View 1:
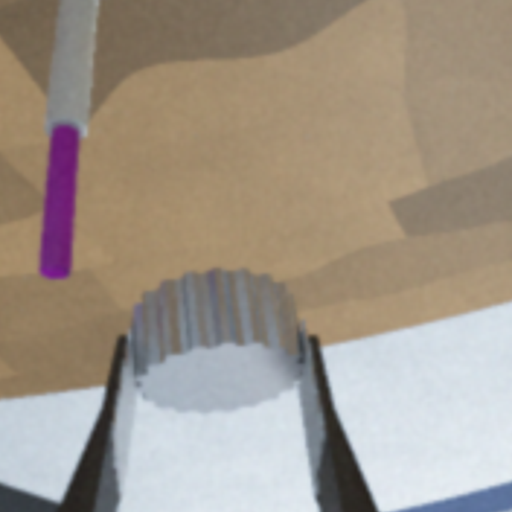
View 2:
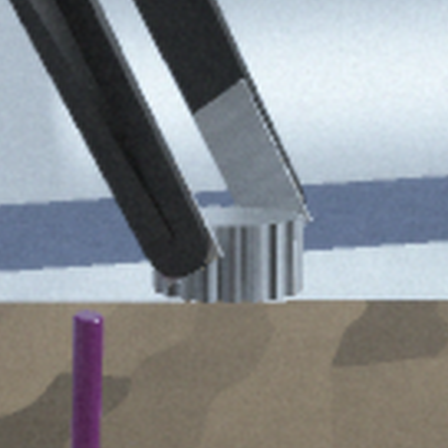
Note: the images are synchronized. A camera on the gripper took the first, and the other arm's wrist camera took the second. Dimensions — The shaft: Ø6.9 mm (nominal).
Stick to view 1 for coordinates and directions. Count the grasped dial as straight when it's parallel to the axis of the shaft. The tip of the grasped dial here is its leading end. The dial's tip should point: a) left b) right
b

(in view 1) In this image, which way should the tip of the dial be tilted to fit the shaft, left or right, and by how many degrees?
Right, 3.0 degrees

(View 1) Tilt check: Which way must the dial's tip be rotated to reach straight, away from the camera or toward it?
The tip must be rotated 9.0° toward the camera.

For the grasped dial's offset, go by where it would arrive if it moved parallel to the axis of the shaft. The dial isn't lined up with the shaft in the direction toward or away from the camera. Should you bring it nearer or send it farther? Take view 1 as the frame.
Nearer

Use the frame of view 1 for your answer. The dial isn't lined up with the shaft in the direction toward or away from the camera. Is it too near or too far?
Too far

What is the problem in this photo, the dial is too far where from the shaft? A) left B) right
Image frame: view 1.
B

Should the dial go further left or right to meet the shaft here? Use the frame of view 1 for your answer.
left
